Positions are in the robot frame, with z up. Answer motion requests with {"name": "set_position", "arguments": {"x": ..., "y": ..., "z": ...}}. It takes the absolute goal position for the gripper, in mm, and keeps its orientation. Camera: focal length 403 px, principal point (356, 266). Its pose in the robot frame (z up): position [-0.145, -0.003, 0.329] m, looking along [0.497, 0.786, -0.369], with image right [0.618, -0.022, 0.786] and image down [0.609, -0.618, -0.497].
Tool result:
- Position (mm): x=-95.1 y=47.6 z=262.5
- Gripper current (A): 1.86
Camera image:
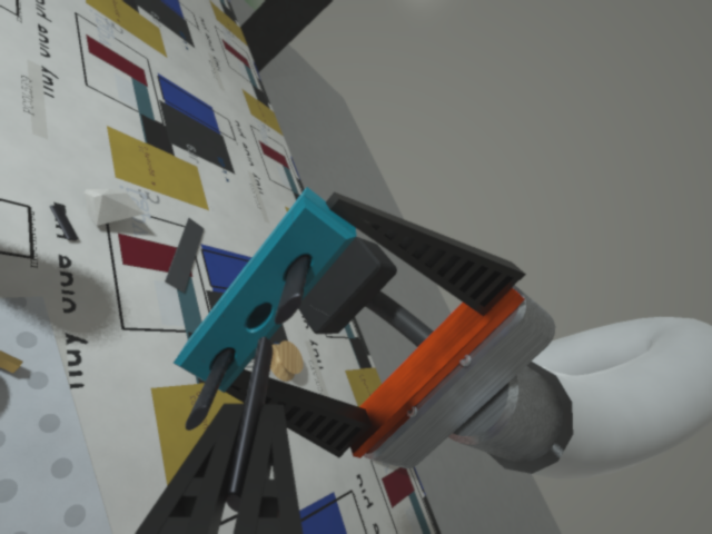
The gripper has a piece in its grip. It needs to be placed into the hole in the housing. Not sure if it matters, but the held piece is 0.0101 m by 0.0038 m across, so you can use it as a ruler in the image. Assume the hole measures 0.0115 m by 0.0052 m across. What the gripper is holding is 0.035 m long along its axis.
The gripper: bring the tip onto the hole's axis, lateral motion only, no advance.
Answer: {"name": "set_position", "arguments": {"x": -95.3, "y": 45.8, "z": 253.8}}
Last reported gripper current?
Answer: 1.86 A
